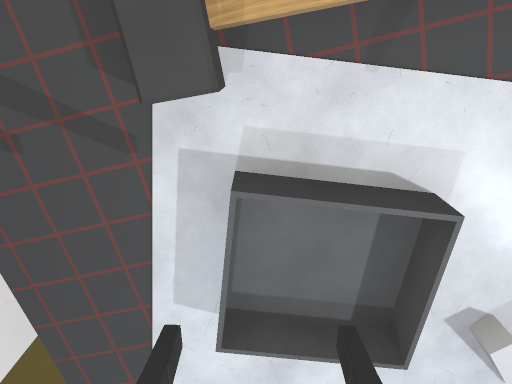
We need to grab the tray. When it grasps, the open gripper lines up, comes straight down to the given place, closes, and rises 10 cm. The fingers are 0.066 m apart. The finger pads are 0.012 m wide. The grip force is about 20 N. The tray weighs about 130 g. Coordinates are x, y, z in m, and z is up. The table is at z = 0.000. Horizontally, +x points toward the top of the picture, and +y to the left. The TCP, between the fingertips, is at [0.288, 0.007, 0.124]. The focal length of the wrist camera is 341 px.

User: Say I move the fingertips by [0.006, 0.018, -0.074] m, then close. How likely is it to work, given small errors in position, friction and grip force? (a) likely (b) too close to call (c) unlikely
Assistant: c

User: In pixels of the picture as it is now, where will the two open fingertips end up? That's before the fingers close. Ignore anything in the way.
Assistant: [177, 237] and [284, 237]

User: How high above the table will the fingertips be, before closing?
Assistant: 0.050 m
